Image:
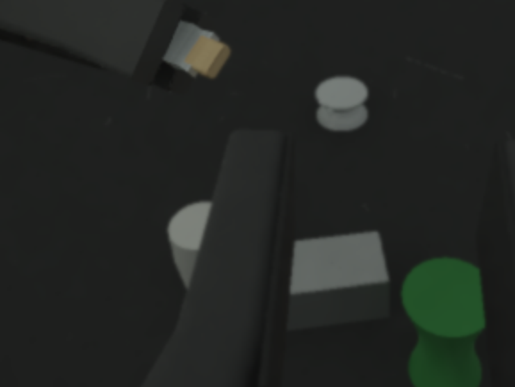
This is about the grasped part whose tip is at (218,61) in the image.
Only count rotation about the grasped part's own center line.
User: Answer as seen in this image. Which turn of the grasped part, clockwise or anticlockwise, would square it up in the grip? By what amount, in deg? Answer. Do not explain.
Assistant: Anticlockwise, 14.2°
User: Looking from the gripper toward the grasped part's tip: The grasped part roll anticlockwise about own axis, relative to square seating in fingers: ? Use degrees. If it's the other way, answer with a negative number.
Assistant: 14.2
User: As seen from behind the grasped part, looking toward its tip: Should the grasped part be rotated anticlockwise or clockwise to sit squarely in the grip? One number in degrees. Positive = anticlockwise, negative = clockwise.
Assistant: -14.2
